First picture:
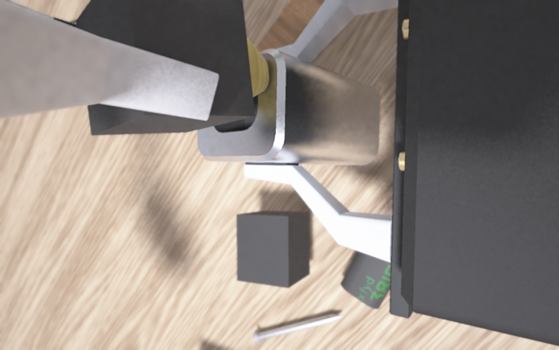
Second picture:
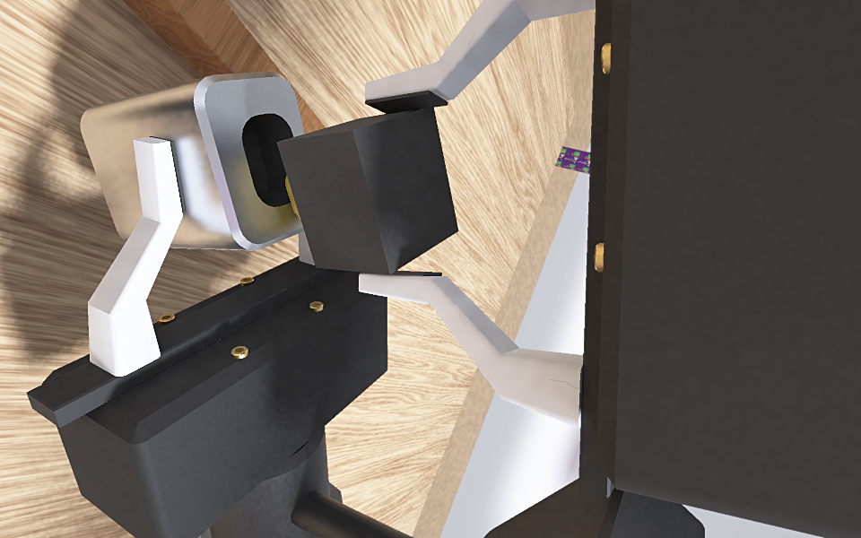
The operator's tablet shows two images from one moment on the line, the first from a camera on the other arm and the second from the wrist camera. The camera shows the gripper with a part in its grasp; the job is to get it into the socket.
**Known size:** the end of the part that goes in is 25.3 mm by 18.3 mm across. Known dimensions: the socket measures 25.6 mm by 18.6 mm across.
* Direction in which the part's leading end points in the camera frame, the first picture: [0.71, -0.12, 0.69]
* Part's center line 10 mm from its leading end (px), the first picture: (226, 74)
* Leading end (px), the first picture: (252, 77)
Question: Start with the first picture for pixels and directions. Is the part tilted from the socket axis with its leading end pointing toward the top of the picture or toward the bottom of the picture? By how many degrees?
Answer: Up, 7 deg
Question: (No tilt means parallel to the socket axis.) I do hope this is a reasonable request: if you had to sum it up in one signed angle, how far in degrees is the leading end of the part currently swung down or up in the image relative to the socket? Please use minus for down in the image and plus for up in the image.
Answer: +7°
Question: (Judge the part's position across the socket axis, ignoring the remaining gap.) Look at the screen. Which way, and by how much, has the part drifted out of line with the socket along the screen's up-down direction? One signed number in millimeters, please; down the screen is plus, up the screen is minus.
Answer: -10 mm
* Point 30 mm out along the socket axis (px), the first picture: (146, 88)
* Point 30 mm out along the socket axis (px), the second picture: (355, 152)
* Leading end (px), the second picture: (303, 192)
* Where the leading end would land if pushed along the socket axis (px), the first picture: (254, 78)
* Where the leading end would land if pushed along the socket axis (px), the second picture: (301, 192)
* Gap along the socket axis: 1 mm
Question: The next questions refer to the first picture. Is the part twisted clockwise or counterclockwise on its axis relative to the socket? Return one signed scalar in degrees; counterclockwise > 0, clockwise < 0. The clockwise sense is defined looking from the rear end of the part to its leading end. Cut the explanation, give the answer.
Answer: 3
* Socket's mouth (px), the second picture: (274, 160)
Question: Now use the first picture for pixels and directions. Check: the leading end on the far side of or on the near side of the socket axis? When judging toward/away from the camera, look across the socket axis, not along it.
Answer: Near side
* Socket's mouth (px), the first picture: (233, 104)
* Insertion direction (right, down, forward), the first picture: [0.70, 0.00, 0.71]
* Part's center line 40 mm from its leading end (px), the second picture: (402, 187)
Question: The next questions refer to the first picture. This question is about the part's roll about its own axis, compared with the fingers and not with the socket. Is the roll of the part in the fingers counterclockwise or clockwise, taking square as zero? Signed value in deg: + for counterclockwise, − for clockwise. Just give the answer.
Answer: 25
